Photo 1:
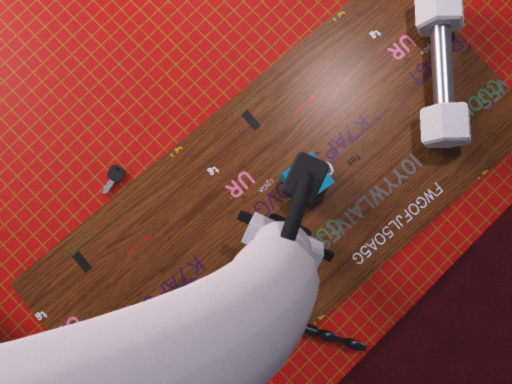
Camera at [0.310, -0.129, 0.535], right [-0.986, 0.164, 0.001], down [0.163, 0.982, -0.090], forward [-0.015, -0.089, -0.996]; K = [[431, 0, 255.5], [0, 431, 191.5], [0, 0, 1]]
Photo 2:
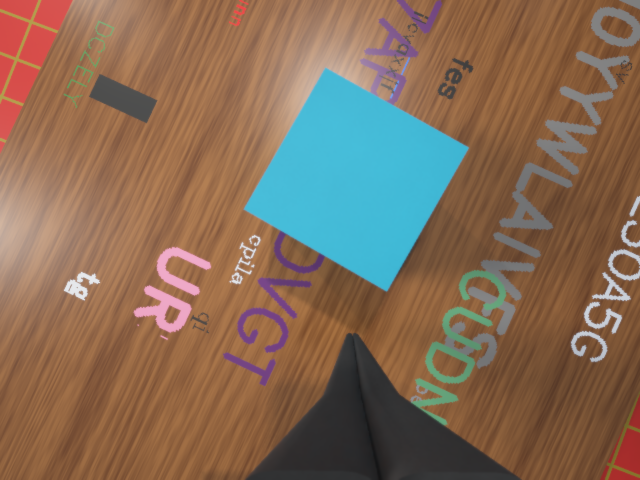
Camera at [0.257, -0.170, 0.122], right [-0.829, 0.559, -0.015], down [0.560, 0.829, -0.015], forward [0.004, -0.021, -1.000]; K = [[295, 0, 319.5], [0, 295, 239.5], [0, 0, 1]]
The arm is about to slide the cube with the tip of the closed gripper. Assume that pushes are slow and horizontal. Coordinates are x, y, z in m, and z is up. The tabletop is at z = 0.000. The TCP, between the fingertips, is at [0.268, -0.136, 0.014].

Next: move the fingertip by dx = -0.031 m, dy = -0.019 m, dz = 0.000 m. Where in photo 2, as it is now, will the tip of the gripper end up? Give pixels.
[393, 245]

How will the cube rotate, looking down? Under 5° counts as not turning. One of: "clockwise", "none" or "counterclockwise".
counterclockwise
